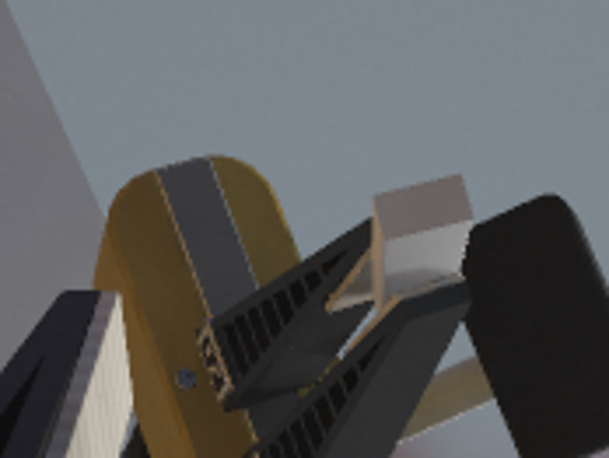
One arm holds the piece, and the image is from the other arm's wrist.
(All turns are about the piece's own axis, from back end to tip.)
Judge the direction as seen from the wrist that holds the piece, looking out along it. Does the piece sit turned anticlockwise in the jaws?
Yes
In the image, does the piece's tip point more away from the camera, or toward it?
Toward
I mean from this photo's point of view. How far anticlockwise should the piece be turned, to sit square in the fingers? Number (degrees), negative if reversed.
6
